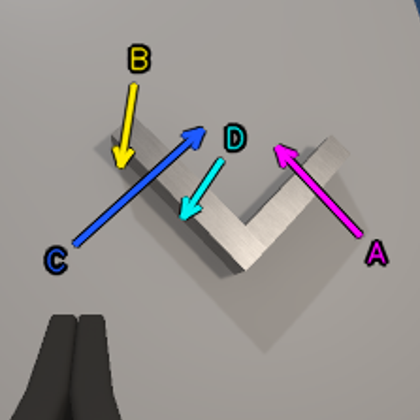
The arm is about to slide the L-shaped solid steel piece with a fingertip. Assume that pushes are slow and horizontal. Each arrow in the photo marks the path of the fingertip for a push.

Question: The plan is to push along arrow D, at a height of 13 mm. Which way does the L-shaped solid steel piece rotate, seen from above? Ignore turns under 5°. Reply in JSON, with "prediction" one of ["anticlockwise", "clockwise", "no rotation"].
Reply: {"prediction": "anticlockwise"}
